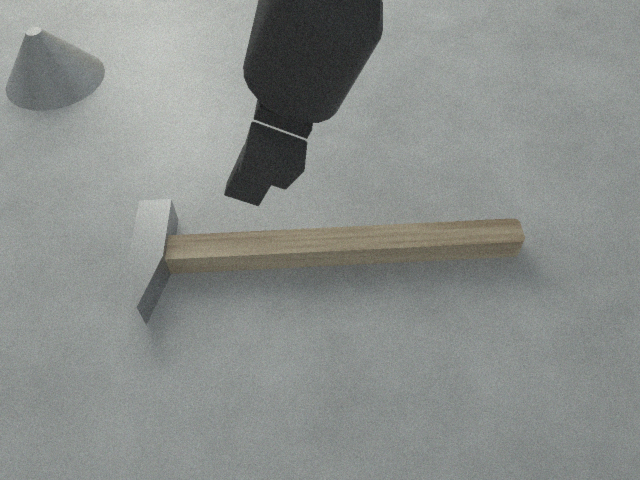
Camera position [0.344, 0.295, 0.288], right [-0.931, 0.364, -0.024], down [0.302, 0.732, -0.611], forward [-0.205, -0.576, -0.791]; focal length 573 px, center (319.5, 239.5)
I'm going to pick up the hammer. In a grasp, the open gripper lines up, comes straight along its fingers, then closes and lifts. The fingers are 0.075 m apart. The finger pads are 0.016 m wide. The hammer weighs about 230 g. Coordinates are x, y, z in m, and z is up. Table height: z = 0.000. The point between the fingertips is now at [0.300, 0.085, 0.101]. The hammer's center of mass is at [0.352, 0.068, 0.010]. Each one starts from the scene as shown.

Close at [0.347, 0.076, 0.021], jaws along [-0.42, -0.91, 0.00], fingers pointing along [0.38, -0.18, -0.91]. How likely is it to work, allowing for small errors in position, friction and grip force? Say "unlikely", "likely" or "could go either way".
unlikely

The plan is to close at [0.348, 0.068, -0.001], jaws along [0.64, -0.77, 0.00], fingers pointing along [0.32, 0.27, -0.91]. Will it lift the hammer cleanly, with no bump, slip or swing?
No.

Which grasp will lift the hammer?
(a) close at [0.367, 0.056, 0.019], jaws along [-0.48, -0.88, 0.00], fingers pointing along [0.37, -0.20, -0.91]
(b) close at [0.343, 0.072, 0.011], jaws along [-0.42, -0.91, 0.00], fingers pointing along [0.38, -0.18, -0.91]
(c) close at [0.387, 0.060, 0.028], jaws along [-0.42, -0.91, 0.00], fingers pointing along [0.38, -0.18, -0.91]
(b)

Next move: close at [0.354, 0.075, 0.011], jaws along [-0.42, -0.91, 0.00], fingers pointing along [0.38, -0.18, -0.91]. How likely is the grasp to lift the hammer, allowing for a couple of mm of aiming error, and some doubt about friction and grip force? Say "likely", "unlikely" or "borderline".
likely
